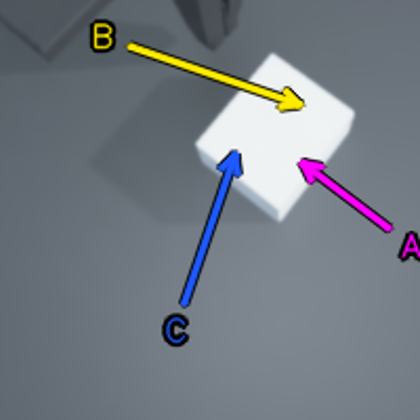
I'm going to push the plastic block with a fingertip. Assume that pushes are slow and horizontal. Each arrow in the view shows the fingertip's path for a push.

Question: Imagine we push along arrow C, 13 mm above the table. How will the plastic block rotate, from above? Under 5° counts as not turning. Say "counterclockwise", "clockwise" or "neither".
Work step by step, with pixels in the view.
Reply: The push goes from (184, 303) to (235, 154).
In the view, it goes mostly up.
The center of mass is at (275, 137).
The push's line passes left of the center of mass.
Pushing up, left of the center of mass, turns it clockwise.
Answer: clockwise
